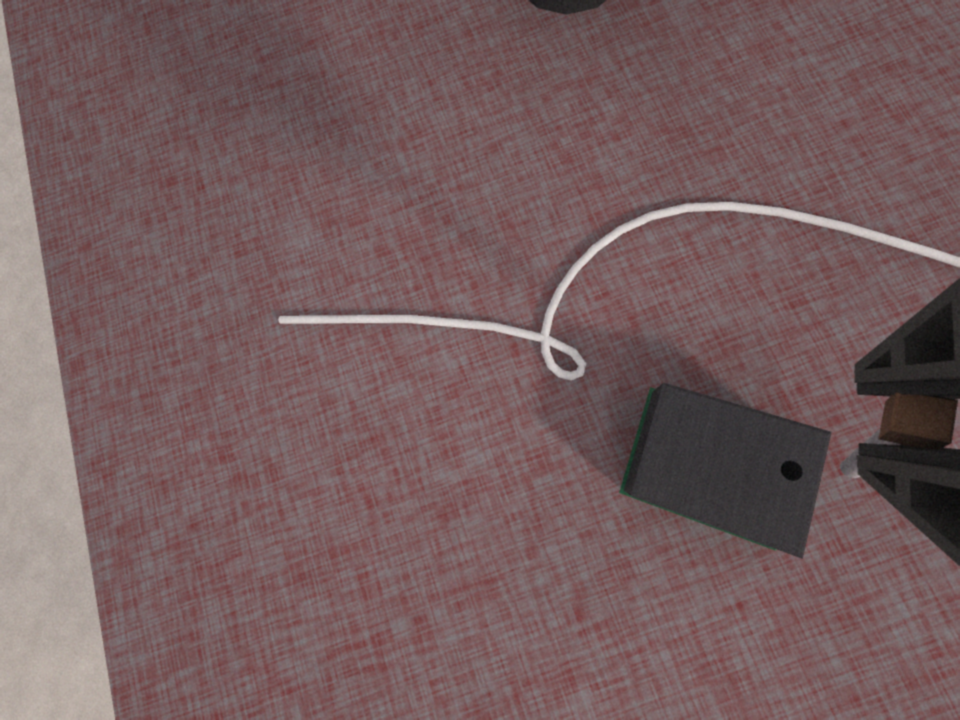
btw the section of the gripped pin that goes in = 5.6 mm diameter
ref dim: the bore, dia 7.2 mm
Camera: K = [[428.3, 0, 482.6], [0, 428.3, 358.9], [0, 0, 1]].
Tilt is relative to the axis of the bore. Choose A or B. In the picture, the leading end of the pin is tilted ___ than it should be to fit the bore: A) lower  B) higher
A
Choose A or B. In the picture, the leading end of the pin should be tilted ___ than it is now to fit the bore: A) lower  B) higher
B
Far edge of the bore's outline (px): (802, 471)
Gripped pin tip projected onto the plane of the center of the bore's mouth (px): (803, 466)
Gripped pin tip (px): (851, 468)
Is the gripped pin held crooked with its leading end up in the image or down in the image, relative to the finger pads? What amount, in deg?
Down, 15 deg
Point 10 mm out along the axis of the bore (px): (805, 471)
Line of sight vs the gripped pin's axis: 13 deg
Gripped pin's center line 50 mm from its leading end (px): (899, 432)
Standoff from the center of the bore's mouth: 28.5 mm
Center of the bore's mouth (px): (791, 470)
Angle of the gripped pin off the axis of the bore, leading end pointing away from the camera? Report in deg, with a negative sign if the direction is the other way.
18
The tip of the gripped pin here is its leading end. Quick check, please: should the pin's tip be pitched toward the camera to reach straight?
Yes
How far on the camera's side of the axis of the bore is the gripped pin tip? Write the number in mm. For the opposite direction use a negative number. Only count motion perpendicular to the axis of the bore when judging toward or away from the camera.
-4.1
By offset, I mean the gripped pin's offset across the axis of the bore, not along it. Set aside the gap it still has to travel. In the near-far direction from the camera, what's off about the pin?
It's too far from the camera.
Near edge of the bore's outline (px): (780, 470)
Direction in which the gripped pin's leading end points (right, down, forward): [0.49, 0.35, 0.80]
